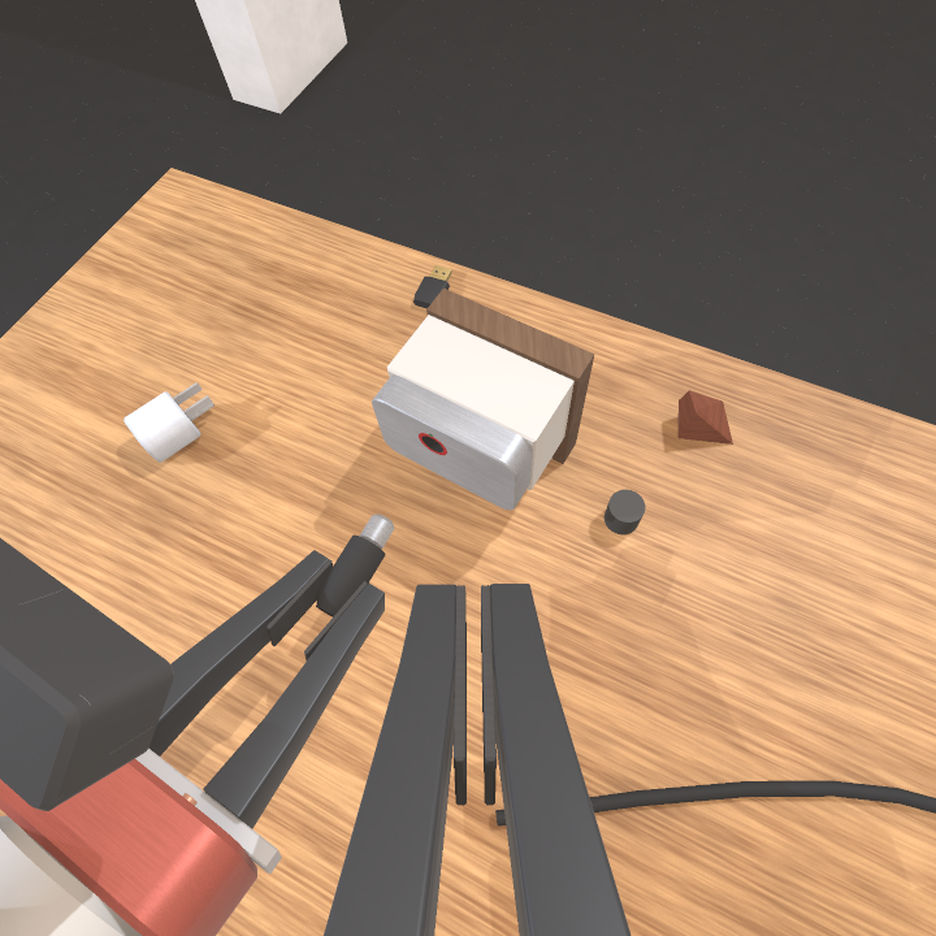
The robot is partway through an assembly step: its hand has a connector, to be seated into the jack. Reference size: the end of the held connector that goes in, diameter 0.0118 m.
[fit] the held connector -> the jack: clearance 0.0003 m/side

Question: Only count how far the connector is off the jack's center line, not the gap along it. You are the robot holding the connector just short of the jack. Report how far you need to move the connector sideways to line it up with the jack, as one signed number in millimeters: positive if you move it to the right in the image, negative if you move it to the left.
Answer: -2.2 mm
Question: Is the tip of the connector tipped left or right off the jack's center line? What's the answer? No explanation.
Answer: Left
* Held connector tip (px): [385, 519]
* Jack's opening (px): [432, 444]
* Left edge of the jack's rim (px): [422, 436]
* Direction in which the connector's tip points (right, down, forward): [0.46, -0.81, 0.36]
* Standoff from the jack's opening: 43.3 mm
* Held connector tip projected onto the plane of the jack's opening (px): [436, 446]
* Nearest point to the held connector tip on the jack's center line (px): [381, 516]
